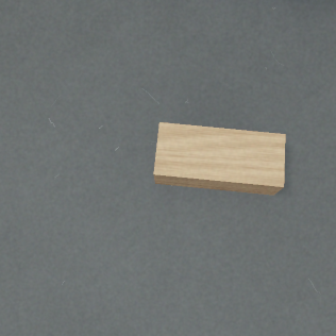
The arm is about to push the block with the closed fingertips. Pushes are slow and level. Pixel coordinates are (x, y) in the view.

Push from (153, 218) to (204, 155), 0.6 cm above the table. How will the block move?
It slides, and turns clockwise by about 40° (seen from above).
